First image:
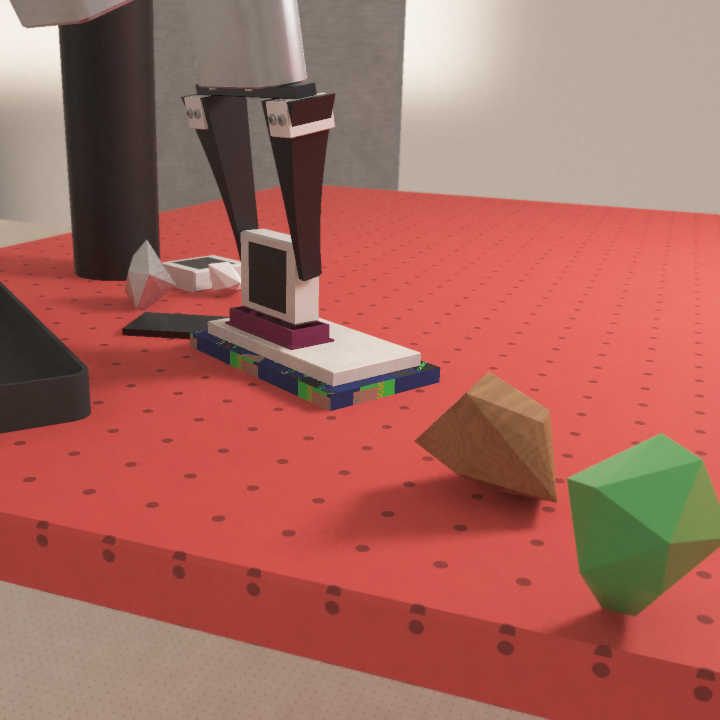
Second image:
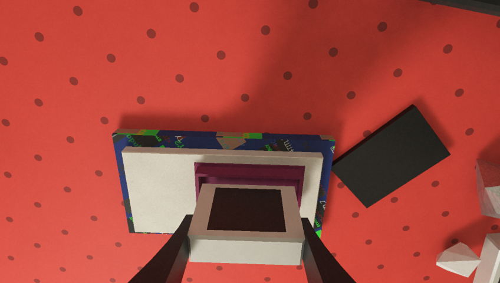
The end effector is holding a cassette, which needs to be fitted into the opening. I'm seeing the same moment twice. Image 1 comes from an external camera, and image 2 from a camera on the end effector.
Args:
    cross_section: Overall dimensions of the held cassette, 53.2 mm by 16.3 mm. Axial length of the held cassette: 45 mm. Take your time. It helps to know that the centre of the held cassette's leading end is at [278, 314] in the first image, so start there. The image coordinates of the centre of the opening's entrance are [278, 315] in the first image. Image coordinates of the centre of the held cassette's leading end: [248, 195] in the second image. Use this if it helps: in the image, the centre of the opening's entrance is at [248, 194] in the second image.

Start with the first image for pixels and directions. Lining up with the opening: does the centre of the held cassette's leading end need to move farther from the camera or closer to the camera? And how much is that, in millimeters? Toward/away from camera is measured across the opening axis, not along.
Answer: 0 mm
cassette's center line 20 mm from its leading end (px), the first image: [278, 280]
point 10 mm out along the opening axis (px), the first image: [278, 299]
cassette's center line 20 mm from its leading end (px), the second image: [247, 217]
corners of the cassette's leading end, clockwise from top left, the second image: [205, 184], [291, 187], [289, 206], [205, 203]
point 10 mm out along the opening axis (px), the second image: [248, 204]
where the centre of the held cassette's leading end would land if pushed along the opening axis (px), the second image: [248, 194]
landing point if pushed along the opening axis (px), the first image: [278, 316]
